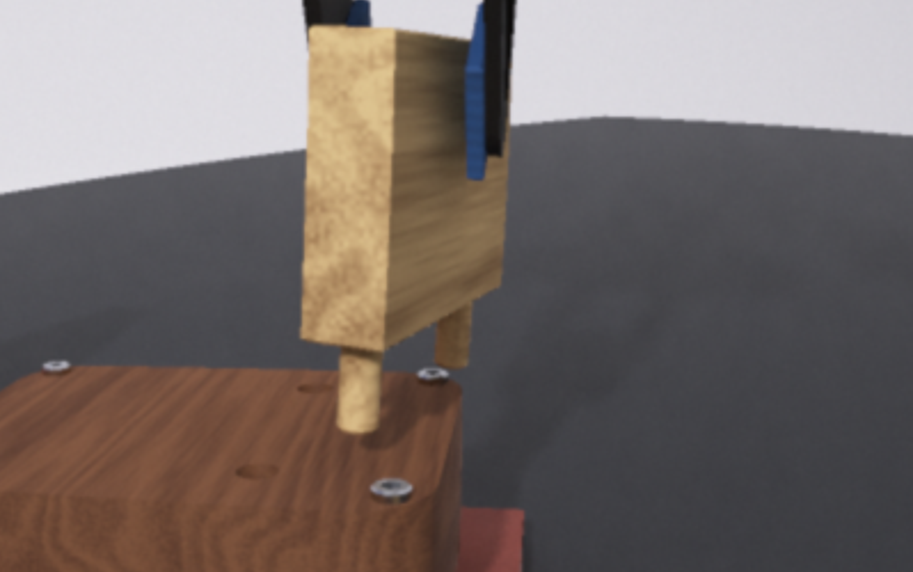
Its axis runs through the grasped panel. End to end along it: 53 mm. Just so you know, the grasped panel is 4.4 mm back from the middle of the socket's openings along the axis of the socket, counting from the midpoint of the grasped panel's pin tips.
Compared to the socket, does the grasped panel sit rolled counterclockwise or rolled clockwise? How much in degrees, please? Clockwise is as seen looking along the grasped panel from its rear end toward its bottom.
14° clockwise
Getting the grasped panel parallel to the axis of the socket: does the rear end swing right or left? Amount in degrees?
4° left
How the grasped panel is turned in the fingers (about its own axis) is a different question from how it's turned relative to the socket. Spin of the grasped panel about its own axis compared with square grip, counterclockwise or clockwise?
Clockwise
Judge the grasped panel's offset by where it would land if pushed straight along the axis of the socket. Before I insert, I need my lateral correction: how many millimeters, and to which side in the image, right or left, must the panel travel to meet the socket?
18.2 mm, left
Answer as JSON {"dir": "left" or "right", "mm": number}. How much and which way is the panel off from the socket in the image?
{"dir": "right", "mm": 18.2}
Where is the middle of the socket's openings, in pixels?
[289, 425]
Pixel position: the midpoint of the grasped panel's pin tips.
[408, 394]
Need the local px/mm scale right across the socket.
6.6
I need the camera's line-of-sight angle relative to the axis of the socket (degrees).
72
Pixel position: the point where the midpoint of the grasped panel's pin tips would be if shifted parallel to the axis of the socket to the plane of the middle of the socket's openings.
[409, 422]
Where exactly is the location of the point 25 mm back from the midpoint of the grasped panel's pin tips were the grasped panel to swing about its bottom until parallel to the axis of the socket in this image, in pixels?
[405, 228]
